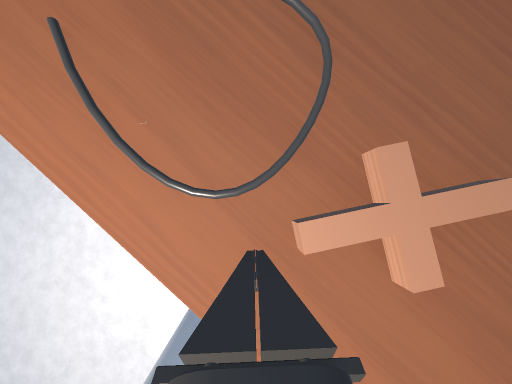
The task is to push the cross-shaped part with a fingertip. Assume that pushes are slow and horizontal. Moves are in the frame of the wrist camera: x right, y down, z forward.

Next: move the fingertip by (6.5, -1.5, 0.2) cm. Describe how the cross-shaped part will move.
It slides along with almost no turn.
